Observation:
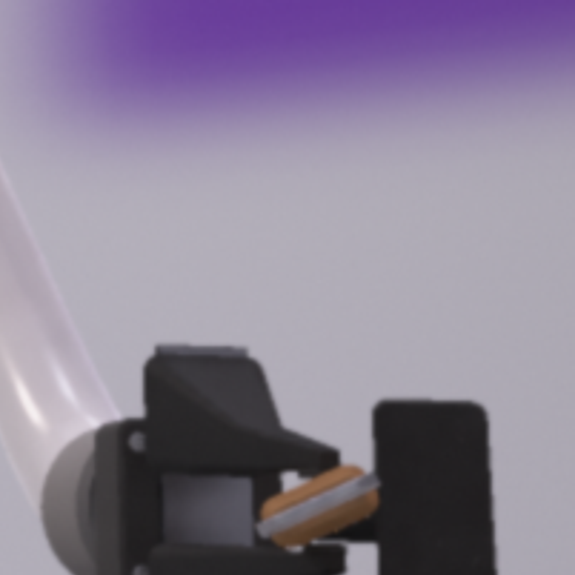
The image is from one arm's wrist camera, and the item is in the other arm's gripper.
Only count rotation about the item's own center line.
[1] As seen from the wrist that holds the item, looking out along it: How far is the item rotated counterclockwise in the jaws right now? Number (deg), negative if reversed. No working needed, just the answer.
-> -26.0
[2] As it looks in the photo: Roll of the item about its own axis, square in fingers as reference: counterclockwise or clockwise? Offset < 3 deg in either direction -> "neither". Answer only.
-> counterclockwise
